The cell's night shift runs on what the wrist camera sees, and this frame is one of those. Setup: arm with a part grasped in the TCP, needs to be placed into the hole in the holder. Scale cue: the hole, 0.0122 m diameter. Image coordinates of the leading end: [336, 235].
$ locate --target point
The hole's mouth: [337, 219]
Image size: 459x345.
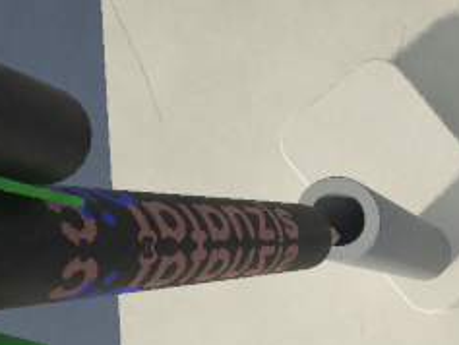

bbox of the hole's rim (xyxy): [309, 191, 365, 246]
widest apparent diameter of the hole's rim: 56 px
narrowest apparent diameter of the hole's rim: 54 px
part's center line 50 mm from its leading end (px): [162, 240]
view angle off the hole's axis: 22°
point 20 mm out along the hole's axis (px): [297, 203]
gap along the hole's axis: 18.4 mm
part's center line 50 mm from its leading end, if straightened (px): [178, 184]
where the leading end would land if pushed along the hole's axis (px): [368, 246]
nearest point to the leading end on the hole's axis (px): [301, 205]

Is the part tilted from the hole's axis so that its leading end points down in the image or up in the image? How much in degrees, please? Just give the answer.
up, 8°

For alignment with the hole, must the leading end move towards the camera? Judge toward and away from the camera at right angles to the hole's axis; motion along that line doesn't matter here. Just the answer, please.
no

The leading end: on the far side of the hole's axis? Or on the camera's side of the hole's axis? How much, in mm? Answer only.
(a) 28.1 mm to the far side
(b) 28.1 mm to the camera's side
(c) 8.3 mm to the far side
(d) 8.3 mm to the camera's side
d
